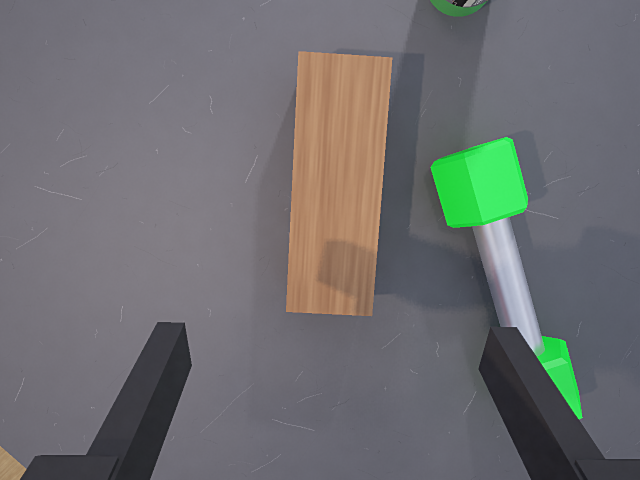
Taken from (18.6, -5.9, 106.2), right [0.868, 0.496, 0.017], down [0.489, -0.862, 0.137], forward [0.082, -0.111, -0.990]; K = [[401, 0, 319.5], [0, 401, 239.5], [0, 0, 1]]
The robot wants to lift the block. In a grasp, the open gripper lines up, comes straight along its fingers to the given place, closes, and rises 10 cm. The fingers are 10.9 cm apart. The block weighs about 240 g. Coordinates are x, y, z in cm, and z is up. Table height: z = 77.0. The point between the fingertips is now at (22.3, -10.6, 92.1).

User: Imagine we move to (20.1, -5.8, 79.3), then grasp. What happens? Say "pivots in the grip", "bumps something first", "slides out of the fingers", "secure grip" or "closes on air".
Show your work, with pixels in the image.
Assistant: Open fingertips: (251, 192) and (414, 196)
Their height above the table: 2.3 cm
Way in: clear.
The fingers overlap it by 3.0 cm from their tips.
Width at the pads: 5.5 cm
Once gripped, the pads press on it head-on.
Weight: about 240 g
Center of mass: (334, 189)
The pads can hold that.
Answer: secure grip

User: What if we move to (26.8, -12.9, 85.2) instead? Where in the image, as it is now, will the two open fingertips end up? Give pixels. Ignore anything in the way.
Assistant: (281, 366) and (477, 369)

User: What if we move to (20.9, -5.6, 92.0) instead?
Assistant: (221, 204) and (528, 210)

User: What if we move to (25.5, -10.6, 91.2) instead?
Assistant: (268, 373) and (541, 376)

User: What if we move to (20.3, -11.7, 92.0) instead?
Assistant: (127, 342) and (422, 346)
